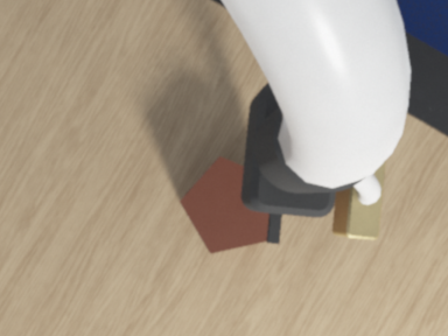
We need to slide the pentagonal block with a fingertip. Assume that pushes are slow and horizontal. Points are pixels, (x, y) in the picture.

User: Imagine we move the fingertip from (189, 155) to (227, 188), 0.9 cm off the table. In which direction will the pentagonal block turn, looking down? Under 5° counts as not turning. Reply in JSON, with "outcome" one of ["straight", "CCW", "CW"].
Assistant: {"outcome": "CW"}
